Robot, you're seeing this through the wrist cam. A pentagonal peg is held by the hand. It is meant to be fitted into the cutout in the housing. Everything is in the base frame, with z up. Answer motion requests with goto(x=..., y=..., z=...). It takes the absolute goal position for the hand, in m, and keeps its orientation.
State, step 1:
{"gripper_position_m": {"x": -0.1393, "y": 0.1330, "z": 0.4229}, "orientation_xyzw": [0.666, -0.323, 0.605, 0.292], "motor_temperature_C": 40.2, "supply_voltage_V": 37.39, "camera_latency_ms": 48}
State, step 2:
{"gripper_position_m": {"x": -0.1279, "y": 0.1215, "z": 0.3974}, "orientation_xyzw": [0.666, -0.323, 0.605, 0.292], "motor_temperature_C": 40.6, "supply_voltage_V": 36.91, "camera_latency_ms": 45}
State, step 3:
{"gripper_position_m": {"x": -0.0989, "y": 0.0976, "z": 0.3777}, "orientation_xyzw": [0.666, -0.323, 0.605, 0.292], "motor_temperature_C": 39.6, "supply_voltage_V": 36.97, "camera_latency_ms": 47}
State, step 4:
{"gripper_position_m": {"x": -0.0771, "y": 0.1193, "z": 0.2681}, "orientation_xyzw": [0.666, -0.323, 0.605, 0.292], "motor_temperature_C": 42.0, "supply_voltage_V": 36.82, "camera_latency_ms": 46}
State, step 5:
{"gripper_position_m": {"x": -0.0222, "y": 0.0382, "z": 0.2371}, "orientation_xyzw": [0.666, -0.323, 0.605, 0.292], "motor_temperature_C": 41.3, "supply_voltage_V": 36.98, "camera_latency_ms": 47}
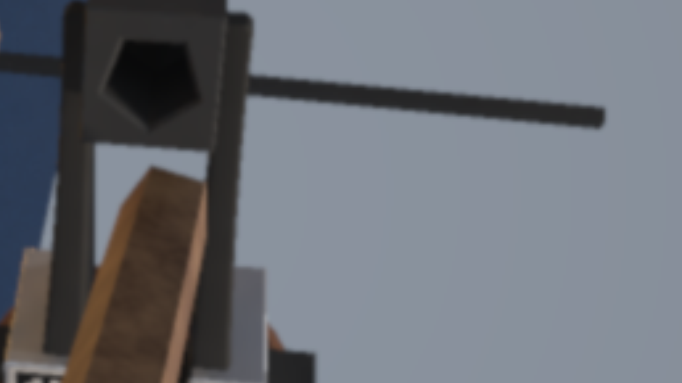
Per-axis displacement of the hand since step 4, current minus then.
{"x": 0.0549, "y": -0.0811, "z": -0.0310}
